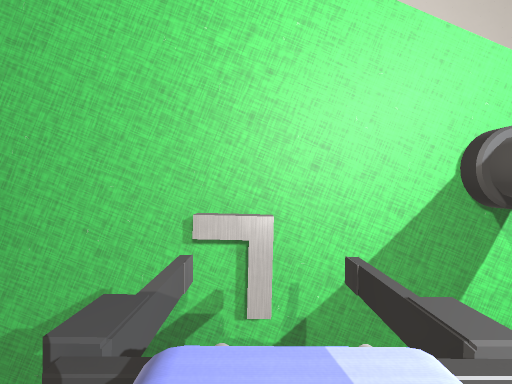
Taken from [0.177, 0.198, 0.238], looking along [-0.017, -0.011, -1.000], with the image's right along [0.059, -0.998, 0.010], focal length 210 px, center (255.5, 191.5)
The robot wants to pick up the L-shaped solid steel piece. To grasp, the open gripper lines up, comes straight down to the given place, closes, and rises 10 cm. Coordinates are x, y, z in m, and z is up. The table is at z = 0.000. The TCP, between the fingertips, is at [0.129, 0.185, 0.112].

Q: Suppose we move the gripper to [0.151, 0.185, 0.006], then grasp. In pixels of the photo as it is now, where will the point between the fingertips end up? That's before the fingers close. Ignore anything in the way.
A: [264, 212]

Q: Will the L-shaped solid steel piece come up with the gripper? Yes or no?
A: No
